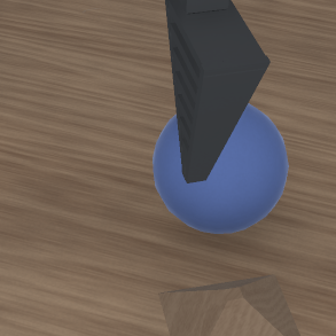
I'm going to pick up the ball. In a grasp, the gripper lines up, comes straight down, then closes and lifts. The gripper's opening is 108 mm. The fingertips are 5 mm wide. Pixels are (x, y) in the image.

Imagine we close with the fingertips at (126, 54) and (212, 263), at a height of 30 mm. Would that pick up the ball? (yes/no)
no
